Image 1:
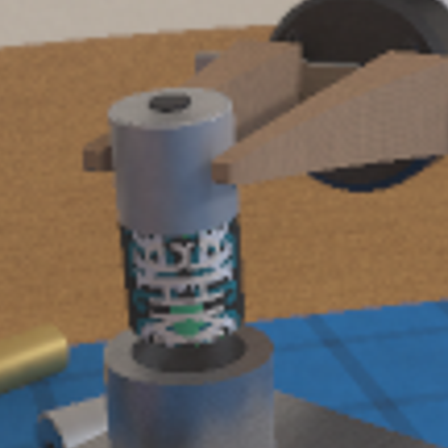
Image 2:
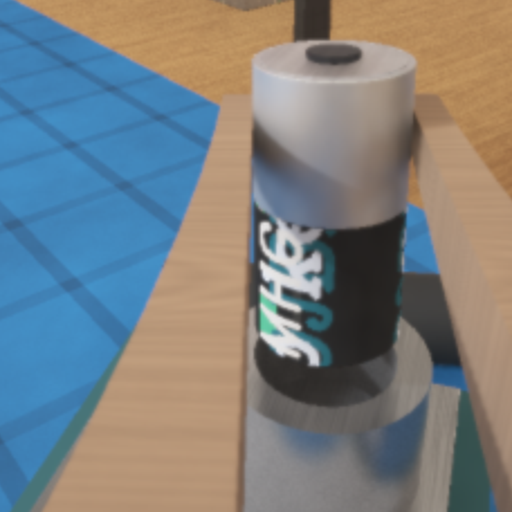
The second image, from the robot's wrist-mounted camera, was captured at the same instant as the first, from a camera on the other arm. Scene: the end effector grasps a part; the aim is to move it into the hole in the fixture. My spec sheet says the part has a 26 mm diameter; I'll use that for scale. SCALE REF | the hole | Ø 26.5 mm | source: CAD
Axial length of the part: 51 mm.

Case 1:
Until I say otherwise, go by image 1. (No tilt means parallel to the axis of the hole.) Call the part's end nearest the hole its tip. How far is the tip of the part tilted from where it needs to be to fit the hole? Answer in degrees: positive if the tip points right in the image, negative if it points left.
+2°
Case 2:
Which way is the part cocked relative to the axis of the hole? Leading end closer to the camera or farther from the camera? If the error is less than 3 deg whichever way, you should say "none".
Farther
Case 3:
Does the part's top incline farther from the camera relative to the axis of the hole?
No
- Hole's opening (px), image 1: (188, 349)
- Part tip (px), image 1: (187, 319)
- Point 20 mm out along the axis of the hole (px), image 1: (184, 265)
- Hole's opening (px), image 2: (325, 354)
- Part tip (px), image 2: (326, 324)
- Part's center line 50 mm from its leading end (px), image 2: (333, 57)
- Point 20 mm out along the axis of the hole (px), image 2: (328, 265)
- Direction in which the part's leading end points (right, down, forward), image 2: [0.03, 0.94, 0.35]
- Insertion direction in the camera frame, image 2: [0.03, 0.90, 0.43]
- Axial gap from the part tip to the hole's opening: 7.1 mm
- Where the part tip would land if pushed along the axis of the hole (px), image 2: (325, 355)
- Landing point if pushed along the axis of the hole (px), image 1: (188, 349)
